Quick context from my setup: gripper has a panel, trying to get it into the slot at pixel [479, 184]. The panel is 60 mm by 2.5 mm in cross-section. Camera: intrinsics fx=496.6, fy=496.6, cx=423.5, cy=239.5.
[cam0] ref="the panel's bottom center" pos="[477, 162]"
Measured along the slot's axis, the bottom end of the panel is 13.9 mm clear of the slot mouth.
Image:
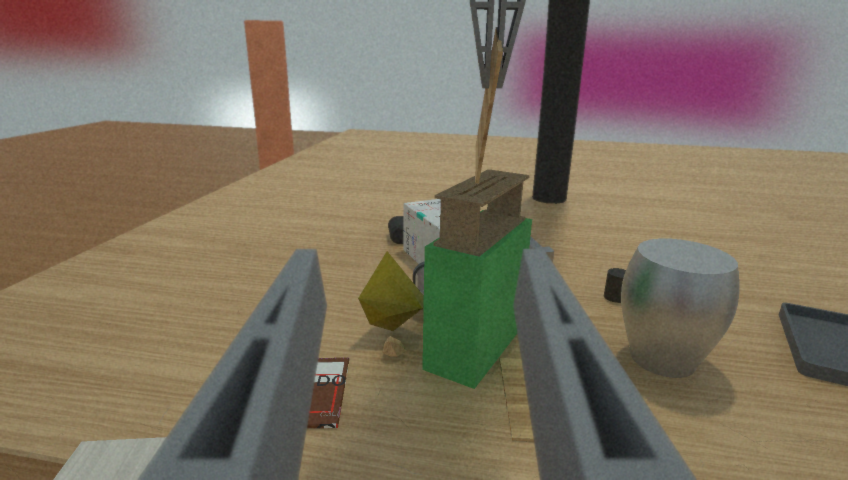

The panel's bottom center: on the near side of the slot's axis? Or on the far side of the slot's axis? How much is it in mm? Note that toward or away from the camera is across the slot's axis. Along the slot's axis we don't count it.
Can't tell exactly from this view: somewhere between 4.0 mm to the near side and 7.0 mm to the far side. I'd look again from closer, or from another side.
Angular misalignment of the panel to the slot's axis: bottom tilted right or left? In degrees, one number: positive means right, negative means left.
-6
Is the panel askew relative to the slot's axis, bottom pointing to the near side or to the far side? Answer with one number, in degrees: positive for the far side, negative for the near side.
14
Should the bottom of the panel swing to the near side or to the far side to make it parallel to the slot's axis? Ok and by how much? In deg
14° to the near side
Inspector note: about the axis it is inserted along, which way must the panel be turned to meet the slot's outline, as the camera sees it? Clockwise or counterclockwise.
clockwise
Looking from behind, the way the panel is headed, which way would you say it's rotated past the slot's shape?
Counterclockwise.
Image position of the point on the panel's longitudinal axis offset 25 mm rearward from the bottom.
[483, 129]
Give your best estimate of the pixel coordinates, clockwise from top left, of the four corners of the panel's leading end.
[475, 144], [478, 145], [478, 183], [475, 183]
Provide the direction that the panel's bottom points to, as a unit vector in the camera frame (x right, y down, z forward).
[-0.10, 0.81, 0.58]
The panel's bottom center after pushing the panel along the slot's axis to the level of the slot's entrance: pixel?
[476, 182]
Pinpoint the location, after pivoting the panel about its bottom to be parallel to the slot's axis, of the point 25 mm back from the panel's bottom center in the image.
[479, 126]
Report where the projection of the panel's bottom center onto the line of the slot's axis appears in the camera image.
[480, 164]
